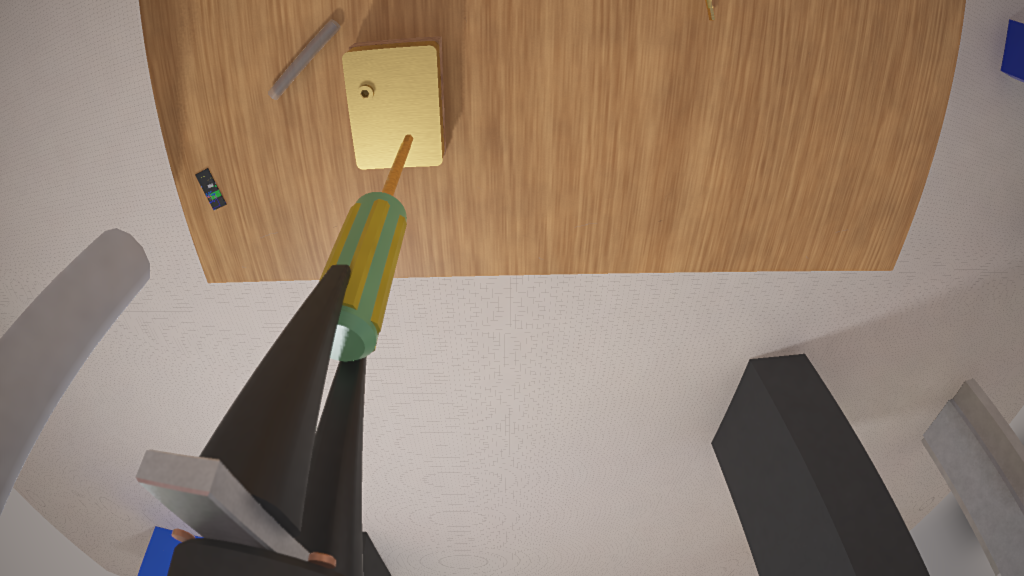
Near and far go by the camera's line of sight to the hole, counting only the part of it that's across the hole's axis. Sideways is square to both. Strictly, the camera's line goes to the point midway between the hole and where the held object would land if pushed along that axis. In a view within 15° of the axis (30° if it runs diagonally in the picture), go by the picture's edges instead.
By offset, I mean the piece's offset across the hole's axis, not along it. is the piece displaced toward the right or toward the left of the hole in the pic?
toward the right
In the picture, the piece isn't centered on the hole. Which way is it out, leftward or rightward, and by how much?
Rightward, 37.8 mm
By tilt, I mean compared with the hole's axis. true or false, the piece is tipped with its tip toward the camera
true
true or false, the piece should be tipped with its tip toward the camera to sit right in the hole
false
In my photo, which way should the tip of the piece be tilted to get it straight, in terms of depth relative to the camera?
Away from the camera
